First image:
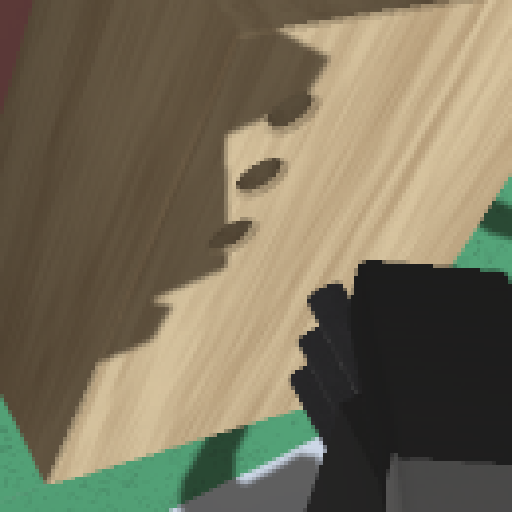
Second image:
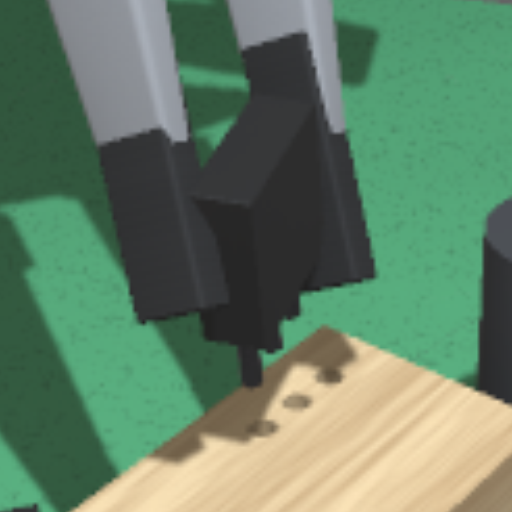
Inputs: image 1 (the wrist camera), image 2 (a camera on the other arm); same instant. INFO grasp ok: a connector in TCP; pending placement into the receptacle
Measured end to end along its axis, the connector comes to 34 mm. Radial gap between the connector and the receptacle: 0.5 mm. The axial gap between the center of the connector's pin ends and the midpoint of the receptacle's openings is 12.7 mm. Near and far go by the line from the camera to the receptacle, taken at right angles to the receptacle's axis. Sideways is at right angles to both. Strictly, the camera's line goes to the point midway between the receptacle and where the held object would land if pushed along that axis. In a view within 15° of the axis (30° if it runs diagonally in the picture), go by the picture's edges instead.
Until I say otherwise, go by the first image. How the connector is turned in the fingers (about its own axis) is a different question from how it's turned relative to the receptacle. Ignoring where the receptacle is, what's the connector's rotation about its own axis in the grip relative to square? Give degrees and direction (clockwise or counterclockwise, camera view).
18.9° counterclockwise

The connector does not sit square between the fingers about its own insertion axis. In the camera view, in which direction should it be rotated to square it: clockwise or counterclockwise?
Clockwise

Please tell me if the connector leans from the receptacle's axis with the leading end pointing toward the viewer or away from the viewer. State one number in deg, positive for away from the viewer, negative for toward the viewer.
-3.8

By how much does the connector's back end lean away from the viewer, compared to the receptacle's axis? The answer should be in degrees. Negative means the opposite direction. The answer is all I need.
3.8

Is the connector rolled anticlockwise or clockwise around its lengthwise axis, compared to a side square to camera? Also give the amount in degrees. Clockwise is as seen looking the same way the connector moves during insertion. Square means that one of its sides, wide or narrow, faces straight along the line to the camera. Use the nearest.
16.2° clockwise

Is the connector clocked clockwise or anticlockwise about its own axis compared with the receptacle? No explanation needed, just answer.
Anticlockwise

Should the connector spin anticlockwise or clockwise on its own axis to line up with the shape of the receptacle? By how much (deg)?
18.6° clockwise

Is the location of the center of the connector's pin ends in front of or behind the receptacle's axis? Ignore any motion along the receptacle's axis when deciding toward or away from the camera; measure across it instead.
Behind

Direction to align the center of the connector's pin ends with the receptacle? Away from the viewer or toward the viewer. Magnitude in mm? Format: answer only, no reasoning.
4.1 mm toward

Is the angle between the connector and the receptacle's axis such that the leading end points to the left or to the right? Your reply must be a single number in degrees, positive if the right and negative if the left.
2.6

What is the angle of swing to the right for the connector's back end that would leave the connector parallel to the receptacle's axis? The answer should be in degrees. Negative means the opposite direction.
2.6
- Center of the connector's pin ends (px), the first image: (314, 335)
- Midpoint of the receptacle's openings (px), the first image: (261, 178)
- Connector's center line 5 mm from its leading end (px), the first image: (342, 386)
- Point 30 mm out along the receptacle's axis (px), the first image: (446, 478)
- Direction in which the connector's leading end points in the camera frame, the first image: [-0.40, -0.85, 0.34]
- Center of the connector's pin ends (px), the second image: (271, 346)
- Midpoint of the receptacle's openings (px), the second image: (296, 399)
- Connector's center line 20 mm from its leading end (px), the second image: (260, 233)
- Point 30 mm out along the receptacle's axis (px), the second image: (291, 228)
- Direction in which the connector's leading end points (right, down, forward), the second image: [-0.02, 0.73, 0.68]
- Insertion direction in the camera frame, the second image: [-0.06, 0.77, 0.63]
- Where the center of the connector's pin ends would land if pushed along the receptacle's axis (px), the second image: (274, 416)
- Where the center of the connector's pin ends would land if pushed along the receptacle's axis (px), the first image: (242, 217)

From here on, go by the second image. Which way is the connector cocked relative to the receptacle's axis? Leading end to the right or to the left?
Right

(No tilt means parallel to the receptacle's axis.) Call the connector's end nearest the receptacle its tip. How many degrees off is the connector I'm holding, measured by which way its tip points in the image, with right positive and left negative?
2.8°
